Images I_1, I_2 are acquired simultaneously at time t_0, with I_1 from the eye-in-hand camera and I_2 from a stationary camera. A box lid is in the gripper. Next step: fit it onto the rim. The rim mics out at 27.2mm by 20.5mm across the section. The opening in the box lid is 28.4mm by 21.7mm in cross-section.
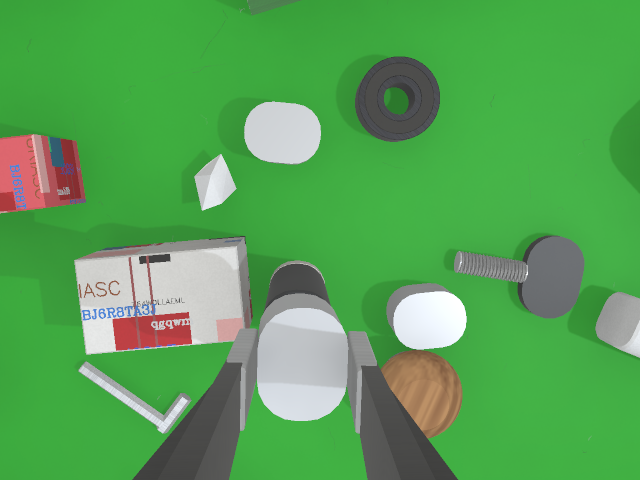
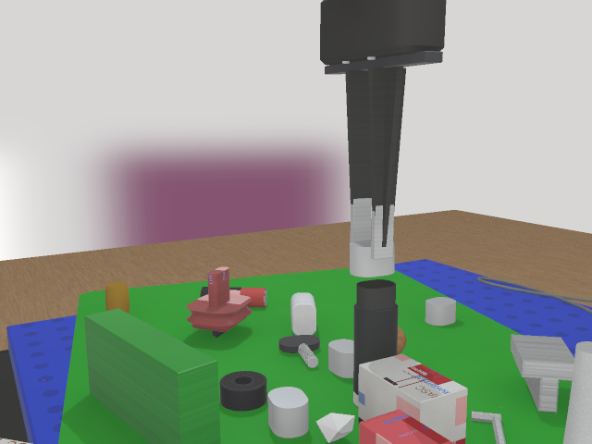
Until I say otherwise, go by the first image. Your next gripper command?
Swing the box lid's back end 2 deg to the left, pivoting on its leading end. Move the box lid 3.4 mm toward the bottom of the picture. Then slide it straight on.
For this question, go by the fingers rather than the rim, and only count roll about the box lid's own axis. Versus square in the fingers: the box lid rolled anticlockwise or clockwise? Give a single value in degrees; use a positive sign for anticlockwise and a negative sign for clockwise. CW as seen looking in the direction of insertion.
0
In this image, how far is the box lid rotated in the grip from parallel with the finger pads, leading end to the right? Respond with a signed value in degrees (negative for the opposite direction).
-4
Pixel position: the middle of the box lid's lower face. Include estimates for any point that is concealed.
(299, 344)
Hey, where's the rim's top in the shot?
(298, 348)
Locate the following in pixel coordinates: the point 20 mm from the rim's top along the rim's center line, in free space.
(298, 367)
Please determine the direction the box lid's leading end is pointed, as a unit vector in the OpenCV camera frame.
[-0.08, -0.10, 0.99]
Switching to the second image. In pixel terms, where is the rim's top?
(376, 283)
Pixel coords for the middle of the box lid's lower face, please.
(372, 272)
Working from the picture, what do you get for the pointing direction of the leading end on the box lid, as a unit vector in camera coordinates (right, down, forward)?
[0.03, 0.99, 0.13]
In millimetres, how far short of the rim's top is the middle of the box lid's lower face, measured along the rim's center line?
8.3 mm
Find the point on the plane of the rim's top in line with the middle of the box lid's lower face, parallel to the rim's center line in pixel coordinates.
(371, 284)
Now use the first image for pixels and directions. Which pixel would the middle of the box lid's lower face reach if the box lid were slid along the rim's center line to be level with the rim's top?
(298, 337)
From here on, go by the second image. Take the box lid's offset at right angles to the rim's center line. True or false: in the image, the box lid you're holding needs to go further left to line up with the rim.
False
